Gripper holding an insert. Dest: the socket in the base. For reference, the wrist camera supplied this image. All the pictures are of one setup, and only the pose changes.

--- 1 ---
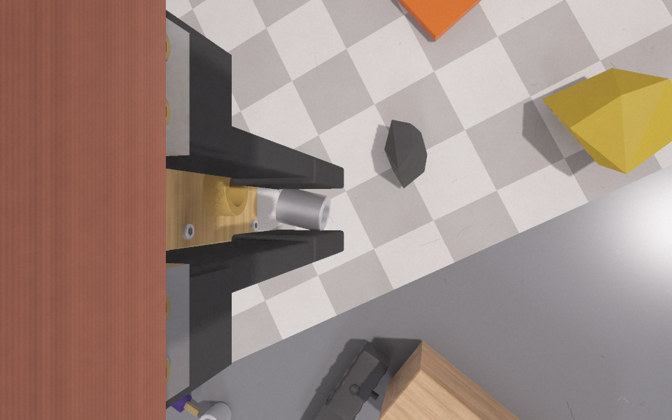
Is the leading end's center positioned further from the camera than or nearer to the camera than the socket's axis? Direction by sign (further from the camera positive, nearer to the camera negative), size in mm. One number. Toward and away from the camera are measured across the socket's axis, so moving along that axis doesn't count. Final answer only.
0
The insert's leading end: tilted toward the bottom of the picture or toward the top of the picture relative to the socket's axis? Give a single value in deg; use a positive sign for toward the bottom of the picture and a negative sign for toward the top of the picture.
-12

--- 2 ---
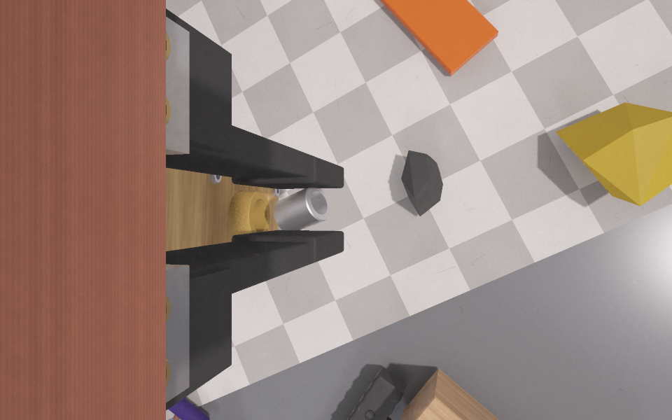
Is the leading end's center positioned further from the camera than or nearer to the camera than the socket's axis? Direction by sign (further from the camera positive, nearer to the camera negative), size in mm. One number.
-6
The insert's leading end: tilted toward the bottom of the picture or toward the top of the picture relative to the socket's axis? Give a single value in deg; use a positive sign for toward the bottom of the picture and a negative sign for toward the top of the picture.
17

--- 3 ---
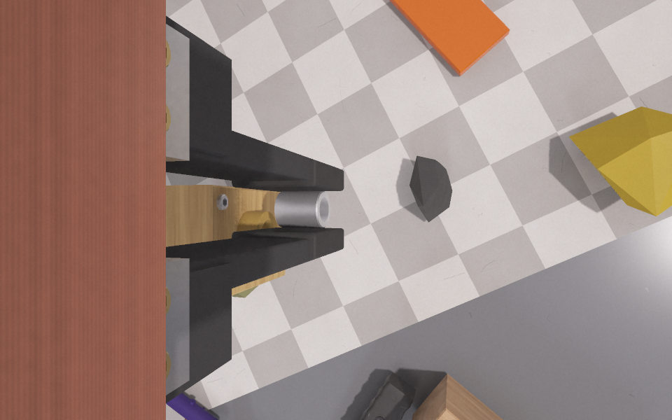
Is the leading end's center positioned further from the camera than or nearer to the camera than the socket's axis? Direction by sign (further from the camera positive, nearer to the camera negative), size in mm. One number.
-6
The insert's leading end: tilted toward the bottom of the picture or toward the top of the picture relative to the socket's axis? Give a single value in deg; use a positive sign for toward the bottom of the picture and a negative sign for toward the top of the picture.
0

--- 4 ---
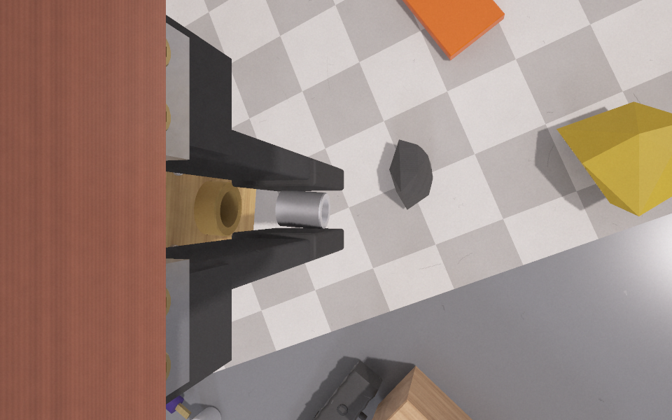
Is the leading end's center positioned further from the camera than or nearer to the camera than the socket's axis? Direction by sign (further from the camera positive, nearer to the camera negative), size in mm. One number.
3
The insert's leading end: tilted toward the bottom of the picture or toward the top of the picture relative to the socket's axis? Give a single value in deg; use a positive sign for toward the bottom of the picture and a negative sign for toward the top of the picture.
0

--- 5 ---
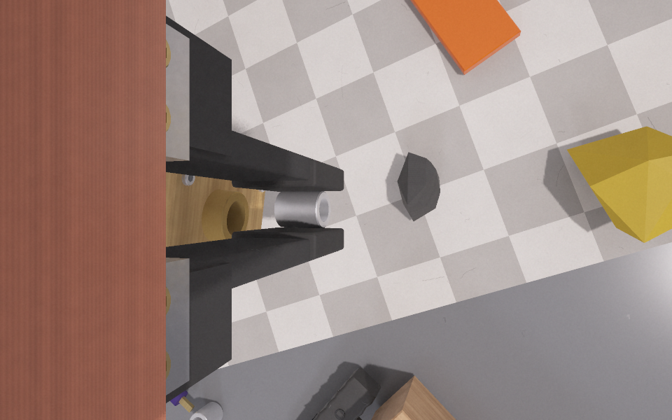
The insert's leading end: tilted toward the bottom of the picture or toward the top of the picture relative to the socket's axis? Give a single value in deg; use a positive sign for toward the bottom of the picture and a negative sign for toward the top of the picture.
6

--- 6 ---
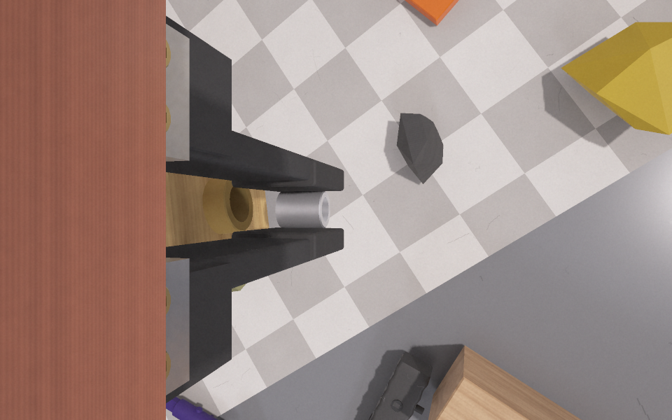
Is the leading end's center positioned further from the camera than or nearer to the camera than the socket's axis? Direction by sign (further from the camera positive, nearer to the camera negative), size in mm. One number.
9
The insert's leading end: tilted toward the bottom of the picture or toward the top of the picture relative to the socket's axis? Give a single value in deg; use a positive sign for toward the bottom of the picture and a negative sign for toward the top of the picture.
-7

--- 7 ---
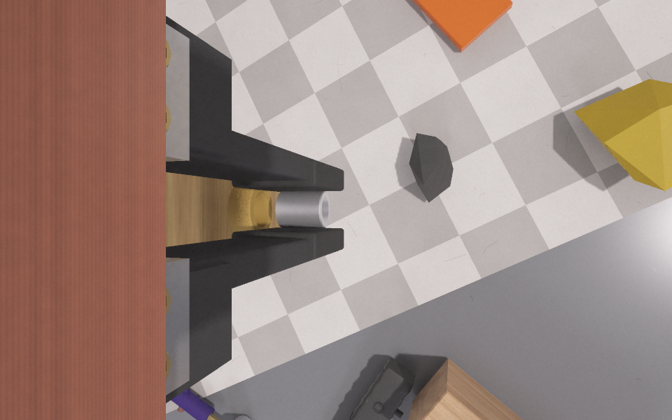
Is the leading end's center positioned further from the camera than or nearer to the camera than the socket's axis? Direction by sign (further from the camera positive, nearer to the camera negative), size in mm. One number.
0
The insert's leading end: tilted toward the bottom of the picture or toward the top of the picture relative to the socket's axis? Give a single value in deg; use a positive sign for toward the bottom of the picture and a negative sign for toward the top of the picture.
0
